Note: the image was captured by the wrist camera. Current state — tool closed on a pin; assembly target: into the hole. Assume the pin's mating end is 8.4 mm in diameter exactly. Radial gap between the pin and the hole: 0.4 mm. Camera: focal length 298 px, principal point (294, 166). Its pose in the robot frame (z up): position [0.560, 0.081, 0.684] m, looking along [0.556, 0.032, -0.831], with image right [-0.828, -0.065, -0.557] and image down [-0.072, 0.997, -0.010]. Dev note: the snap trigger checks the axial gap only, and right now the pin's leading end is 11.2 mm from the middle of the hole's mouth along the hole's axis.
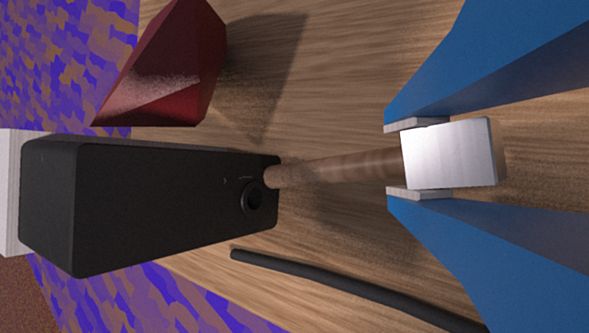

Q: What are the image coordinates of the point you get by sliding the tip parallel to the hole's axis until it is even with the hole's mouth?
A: (249, 174)
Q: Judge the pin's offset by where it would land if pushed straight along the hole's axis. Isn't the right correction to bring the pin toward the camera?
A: No
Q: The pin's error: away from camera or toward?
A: Toward the camera.
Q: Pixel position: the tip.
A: (272, 177)
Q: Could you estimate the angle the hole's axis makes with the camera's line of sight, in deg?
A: 50°
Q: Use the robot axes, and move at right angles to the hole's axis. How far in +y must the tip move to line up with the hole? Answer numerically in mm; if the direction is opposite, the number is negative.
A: 9.9
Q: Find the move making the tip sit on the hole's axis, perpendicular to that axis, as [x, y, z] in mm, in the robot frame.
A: [0.0, 9.9, -4.0]
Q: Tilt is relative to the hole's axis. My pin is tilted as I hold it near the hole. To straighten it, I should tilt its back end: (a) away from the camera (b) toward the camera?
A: a
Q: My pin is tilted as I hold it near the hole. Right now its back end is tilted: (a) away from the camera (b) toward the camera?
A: b
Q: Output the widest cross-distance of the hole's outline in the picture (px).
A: 23 px
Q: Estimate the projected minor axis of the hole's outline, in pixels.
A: 15 px
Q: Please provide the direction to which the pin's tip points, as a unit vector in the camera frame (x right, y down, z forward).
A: [-0.73, 0.11, 0.67]
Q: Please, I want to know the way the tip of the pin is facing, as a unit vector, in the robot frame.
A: [0.97, 0.18, -0.15]
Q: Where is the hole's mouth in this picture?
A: (254, 199)
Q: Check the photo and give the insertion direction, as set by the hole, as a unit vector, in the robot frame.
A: [1.00, 0.00, 0.00]
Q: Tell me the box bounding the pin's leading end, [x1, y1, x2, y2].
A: [263, 166, 280, 188]
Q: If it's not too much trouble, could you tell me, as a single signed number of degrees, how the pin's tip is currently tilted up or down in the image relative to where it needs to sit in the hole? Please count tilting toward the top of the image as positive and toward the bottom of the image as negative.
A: -9°
